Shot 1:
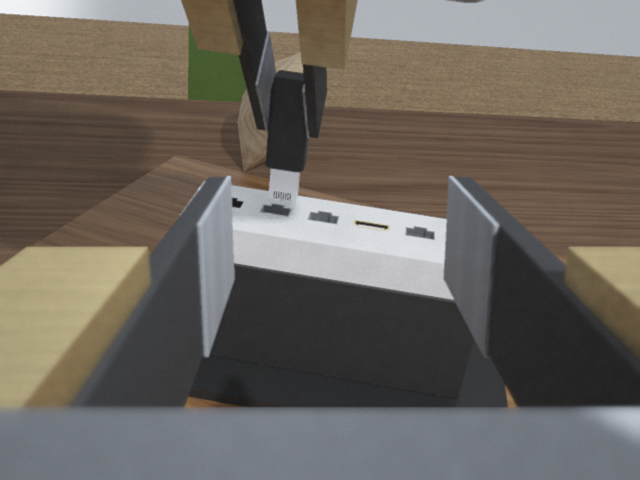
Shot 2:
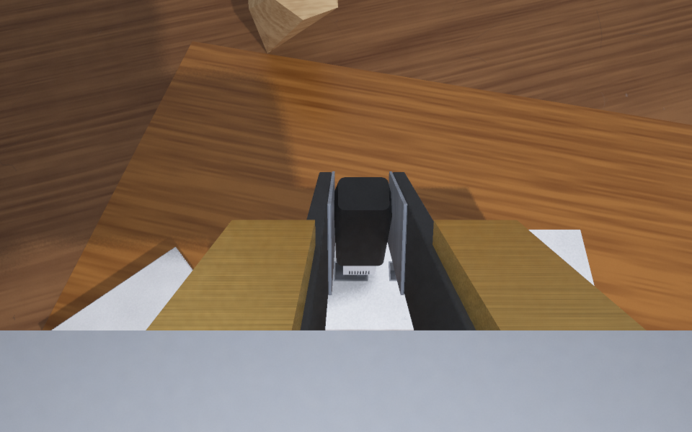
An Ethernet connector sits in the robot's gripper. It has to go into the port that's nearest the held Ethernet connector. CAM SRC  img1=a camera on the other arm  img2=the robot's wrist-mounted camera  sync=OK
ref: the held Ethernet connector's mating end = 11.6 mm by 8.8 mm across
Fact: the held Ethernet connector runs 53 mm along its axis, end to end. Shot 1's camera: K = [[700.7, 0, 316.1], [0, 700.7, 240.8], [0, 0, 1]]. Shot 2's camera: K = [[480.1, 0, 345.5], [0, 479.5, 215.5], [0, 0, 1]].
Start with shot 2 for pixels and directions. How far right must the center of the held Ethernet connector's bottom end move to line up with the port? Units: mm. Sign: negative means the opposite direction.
-2.9
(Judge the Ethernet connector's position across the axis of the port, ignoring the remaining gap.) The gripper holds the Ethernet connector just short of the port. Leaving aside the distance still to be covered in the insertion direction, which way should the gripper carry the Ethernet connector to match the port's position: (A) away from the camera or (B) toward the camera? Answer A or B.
A
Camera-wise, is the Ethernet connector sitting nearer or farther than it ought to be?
nearer
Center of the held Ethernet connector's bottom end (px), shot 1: (283, 197)
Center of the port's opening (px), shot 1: (275, 210)
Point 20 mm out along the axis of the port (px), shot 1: (279, 168)
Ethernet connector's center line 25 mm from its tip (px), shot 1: (287, 143)
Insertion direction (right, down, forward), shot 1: [-0.10, 0.86, 0.49]
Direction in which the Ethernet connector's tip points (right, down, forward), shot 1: [-0.10, 0.86, 0.49]
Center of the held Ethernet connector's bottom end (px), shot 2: (358, 266)
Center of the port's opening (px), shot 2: (350, 271)
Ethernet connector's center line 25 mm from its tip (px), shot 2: (360, 237)
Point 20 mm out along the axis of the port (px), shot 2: (351, 250)
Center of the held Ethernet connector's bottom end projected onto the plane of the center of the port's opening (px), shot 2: (358, 273)
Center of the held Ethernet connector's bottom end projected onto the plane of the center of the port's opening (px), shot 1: (281, 212)
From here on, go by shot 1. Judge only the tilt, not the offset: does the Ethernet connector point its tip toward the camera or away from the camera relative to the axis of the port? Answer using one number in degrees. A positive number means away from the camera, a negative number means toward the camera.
0
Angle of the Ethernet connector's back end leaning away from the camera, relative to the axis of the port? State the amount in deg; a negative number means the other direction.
0
